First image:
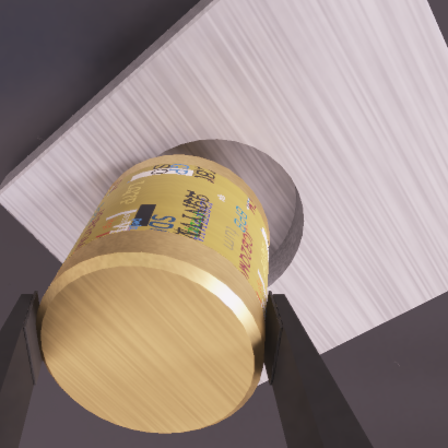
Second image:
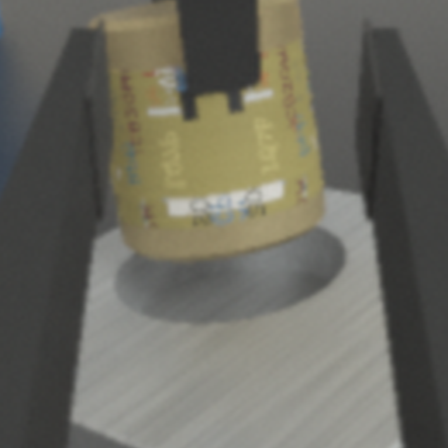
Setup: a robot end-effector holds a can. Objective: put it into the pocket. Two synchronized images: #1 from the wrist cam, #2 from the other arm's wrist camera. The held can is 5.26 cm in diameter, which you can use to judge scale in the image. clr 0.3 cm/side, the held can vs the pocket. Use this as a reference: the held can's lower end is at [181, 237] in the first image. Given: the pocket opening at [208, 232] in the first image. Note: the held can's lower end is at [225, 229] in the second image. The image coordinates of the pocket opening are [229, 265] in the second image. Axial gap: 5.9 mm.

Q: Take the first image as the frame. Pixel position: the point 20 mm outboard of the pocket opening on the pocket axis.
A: [211, 266]
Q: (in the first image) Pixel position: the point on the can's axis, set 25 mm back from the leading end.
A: [168, 281]
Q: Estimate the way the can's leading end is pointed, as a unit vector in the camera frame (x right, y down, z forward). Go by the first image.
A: [0.19, -0.62, 0.76]
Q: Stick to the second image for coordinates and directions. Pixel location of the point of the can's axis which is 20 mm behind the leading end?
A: [213, 153]
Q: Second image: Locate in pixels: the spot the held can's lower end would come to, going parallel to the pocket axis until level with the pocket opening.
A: [228, 250]
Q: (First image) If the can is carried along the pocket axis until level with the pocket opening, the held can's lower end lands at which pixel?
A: [182, 228]
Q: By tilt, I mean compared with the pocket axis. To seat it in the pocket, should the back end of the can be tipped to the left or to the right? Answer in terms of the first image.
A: right
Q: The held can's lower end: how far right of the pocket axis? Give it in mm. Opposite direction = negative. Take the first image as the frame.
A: -8.4
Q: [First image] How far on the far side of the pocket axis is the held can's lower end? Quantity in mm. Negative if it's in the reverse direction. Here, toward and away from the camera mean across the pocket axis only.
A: -1.8
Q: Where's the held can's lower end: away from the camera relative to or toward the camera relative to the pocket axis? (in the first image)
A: toward
